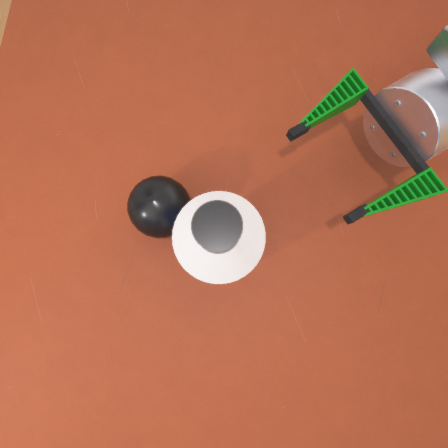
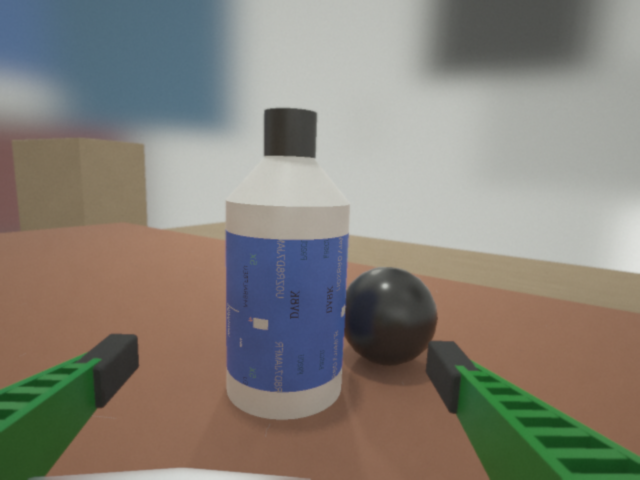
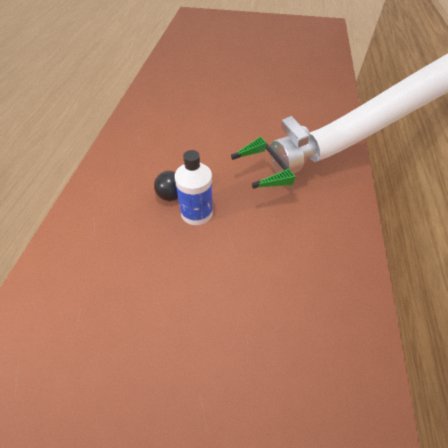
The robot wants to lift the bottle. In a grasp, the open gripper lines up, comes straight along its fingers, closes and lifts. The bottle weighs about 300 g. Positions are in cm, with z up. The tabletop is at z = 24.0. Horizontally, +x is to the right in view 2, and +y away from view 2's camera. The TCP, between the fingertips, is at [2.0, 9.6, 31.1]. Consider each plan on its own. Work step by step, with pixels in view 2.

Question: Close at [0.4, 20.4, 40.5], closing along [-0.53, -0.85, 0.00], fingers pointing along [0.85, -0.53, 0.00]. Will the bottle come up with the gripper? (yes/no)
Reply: Open fingertips: [217, 72] and [319, 105]
Their height above the table: 16.5 cm
Way in: clear.
Between the pads: nothing. They close 0.7 cm to the side of it.
Answer: no

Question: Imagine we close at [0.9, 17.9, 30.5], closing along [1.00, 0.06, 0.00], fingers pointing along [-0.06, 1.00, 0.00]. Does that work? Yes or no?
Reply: Open fingertips: [195, 287] and [358, 290]
Their height above the table: 6.5 cm
Way in: clear.
The fingers overlap it by 1.3 cm from their tips.
They meet a corner or a slope.
That's too steep for friction to hold.
Answer: No
